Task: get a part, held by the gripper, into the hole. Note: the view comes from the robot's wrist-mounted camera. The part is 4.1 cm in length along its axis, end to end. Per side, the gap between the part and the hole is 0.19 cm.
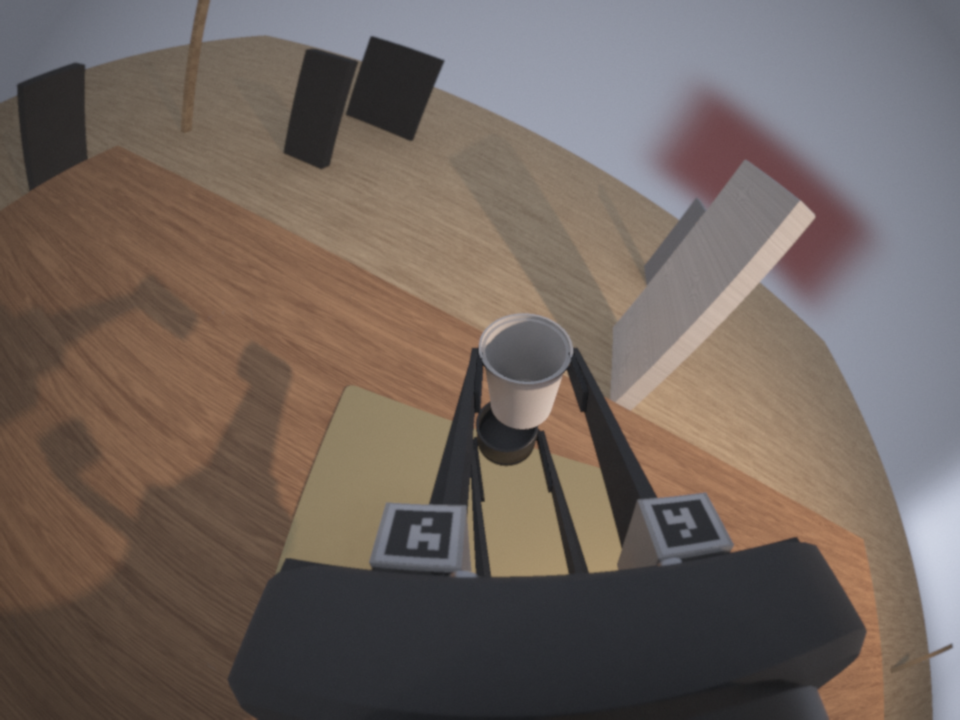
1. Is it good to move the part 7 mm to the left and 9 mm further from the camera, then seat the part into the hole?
No. Swing the part's tail end 3° nearer to the camera, pivoting on its leading end. Then make that move, and push it straight in.
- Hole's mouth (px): (507, 423)
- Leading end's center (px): (521, 402)
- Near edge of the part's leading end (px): (519, 428)
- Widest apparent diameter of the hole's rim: 57 px
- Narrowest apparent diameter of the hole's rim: 50 px
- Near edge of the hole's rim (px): (505, 449)
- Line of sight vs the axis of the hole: 28°
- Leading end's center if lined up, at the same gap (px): (508, 386)
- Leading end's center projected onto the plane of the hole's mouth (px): (517, 437)
